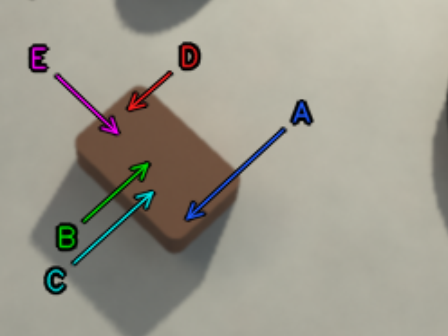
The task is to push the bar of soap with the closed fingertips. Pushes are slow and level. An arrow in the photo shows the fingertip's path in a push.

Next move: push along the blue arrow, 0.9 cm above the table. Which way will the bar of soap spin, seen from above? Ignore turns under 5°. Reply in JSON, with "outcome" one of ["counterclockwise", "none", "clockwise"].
{"outcome": "clockwise"}
